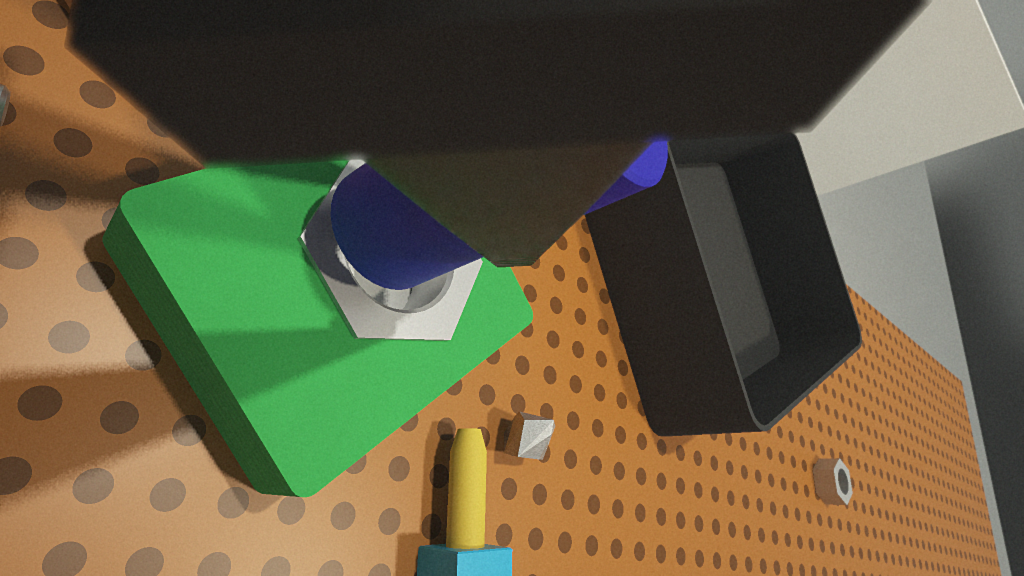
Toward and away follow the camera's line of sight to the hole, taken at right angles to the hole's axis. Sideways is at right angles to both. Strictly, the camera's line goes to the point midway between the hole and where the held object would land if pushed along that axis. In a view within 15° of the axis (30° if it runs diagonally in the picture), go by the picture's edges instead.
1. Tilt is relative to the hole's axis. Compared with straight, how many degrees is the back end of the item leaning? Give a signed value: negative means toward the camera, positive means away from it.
+7°
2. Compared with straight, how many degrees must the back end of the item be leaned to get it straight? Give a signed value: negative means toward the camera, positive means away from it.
-7°
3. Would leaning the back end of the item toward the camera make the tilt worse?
No
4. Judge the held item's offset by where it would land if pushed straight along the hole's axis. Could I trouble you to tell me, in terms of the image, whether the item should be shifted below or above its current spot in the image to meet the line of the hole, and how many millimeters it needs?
Below, 7 mm
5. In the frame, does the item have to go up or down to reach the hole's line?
It has to go down in the frame.
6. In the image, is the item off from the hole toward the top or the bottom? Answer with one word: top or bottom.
top
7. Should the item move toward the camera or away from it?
away
